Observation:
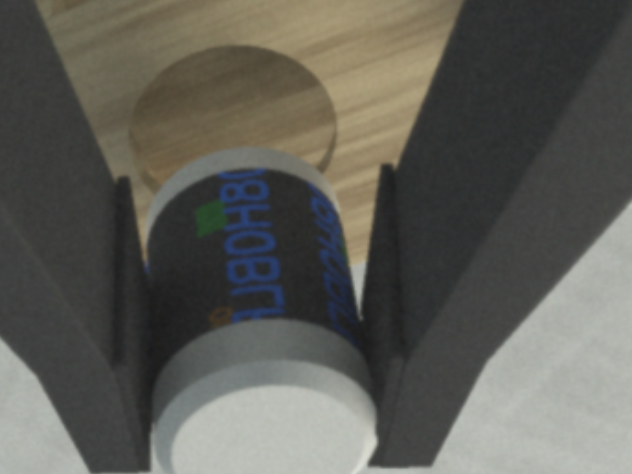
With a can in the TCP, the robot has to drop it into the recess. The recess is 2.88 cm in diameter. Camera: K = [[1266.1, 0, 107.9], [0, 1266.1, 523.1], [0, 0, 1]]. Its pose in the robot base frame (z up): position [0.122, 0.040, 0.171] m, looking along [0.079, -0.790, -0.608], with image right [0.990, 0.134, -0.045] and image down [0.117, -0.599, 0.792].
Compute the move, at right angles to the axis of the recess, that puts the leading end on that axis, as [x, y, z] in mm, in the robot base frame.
[-2.7, 7.3, 0.0]
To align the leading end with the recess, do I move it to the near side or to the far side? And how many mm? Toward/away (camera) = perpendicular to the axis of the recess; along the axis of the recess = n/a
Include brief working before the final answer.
Leading end at (240, 219), recess at (232, 139)
Gap along the axis ≈ 7.7 mm
Pushed straight in, it lands at (239, 184)
Its miss has a component of 45.8 px to the far side
Scale that way ≈ 5.93 px/mm
Offset = 45.8 / 5.93 = 7.7 mm
Final answer: near side, 7.7 mm
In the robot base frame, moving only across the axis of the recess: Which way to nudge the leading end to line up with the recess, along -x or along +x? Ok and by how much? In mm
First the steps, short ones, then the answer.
Move right ≈ -0.9 mm, along [0.97, 0.23, 0.00]
Move to the far side ≈ -7.7 mm, along [0.23, -0.97, 0.00]
x: -0.9 × 0.97 + -7.7 × 0.23 = -2.6 mm
Final answer: -x, 2.6 mm
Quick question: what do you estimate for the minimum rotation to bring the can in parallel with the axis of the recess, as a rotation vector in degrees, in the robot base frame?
[1, -3, 0]
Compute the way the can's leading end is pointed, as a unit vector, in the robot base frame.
[-0.05, -0.01, -1.00]
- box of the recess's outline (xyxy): [128, 44, 337, 222]
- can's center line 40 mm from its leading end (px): (265, 434)
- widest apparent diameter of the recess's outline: 209 px
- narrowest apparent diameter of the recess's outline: 175 px
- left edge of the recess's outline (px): (128, 145)
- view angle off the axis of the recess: 36°
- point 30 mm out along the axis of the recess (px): (235, 286)
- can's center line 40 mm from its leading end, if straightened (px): (247, 434)
